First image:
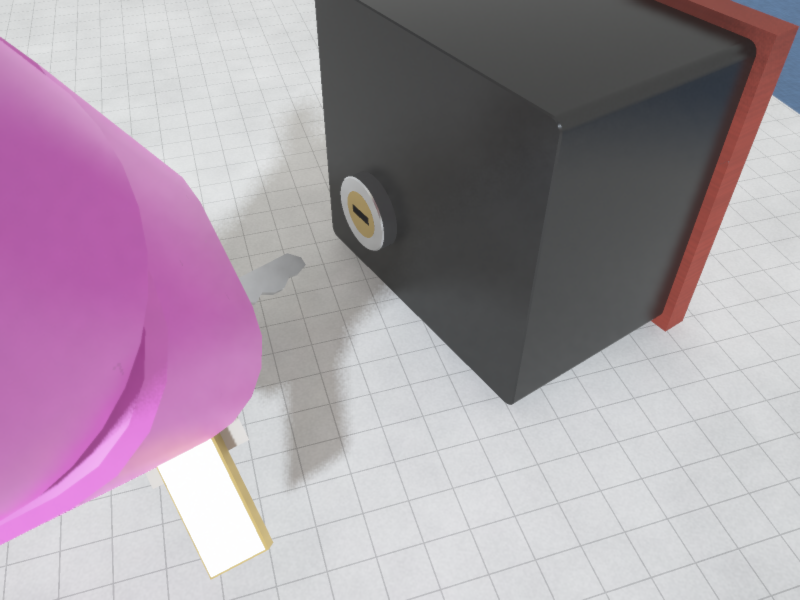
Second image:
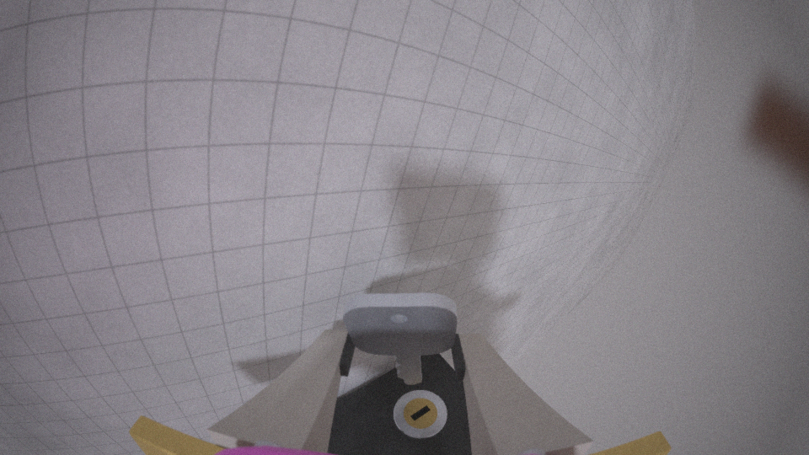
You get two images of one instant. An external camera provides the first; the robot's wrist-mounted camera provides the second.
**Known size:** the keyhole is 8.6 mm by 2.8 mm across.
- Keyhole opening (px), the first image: [360, 214]
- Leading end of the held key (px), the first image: [302, 262]
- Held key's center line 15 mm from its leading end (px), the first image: [257, 285]
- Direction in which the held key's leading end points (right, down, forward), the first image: [0.76, -0.46, 0.47]
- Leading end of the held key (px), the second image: [410, 381]
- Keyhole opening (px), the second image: [420, 413]
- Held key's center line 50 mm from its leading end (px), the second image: [400, 317]
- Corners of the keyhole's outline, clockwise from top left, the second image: [410, 416], [426, 405], [430, 410], [414, 421]
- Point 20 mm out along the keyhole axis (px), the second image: [423, 399]
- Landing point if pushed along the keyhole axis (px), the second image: [409, 397]
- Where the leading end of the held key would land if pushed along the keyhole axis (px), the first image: [360, 237]

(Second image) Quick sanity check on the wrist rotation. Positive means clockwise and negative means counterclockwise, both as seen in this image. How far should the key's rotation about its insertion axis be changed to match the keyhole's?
-37°

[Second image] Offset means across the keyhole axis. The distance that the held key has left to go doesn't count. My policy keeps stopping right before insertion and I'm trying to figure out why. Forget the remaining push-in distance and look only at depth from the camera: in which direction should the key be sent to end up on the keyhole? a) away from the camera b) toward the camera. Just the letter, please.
b

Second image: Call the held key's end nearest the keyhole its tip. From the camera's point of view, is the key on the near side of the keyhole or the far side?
The far side.

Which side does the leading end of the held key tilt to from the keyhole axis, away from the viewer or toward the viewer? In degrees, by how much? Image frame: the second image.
Away, 4 degrees

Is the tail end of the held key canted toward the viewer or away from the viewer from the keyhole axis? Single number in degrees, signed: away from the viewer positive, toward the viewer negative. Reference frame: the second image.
-4

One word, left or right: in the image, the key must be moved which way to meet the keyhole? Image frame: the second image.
right

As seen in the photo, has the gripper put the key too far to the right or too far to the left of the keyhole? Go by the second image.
It has put it too far to the left.

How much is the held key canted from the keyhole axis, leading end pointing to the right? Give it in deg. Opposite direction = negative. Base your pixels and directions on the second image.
4

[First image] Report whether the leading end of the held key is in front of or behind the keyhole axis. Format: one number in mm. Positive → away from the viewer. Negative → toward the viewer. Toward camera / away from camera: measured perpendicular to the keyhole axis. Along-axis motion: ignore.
6.2

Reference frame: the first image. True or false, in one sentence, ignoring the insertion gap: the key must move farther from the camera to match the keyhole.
False, it must not move farther from the camera.
